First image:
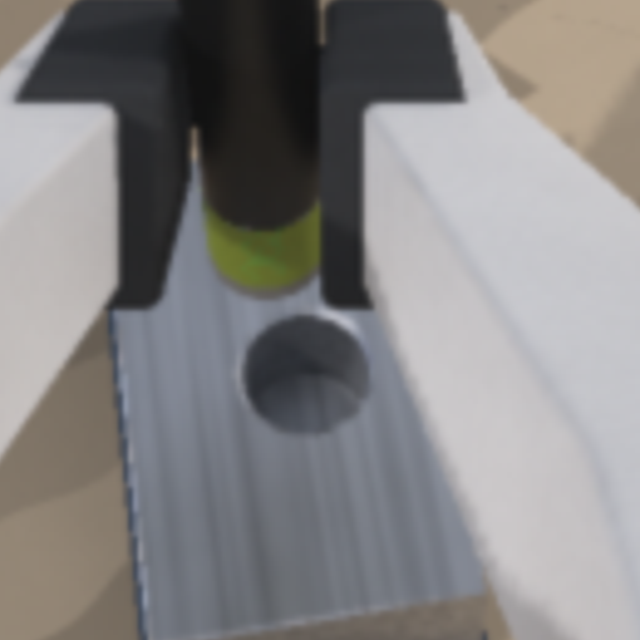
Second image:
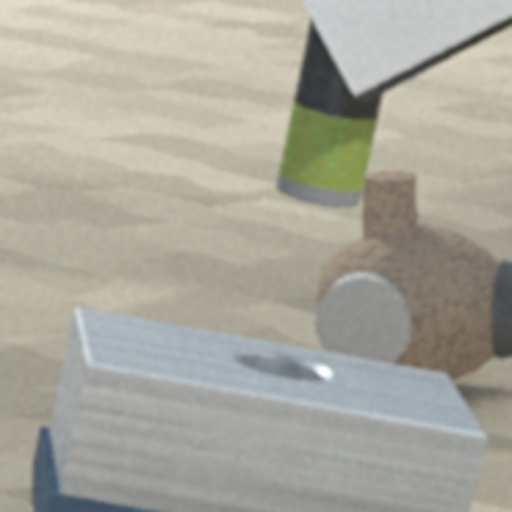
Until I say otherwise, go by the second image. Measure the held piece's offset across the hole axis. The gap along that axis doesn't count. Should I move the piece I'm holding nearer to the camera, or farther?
I should move it farther.
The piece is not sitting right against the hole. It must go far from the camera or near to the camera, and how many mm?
Far from the camera, by 2.8 mm.
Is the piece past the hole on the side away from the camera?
No
